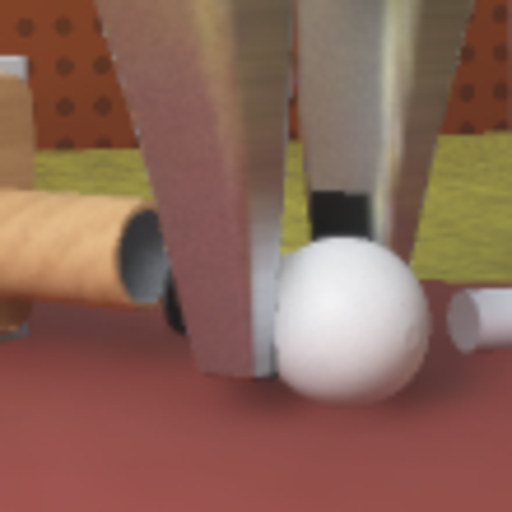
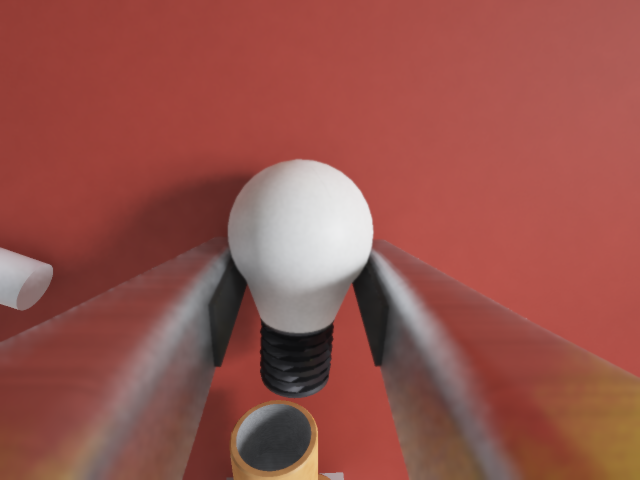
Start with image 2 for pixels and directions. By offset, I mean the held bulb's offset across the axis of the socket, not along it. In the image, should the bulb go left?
Yes
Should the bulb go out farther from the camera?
No
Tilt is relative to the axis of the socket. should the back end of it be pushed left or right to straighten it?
left
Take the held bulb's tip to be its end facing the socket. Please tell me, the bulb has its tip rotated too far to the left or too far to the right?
Too far to the left.
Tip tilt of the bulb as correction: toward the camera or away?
As correction, the tip should be tilted 4° away from the camera.
